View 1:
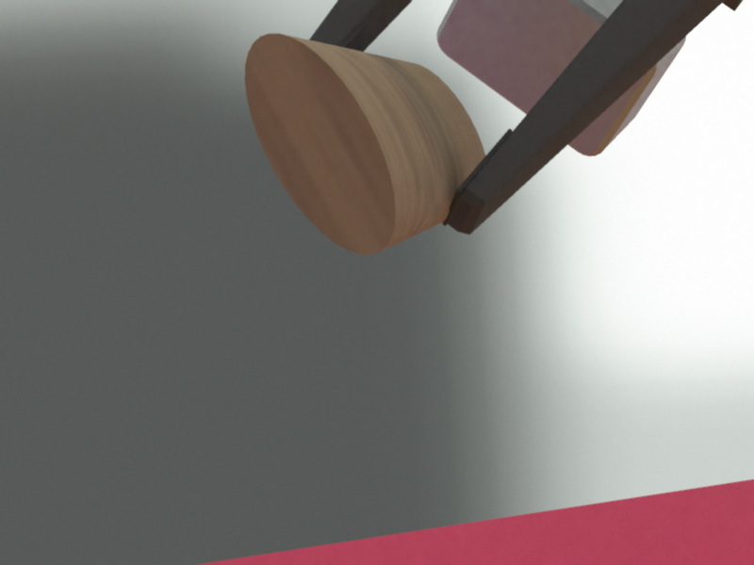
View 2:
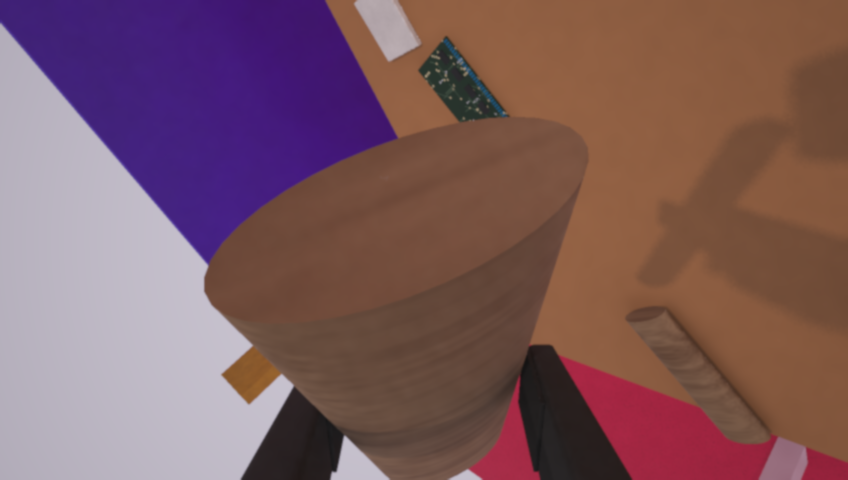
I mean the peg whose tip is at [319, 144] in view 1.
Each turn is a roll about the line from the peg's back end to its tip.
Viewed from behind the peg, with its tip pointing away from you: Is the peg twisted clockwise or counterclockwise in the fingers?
counterclockwise
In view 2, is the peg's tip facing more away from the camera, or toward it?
away
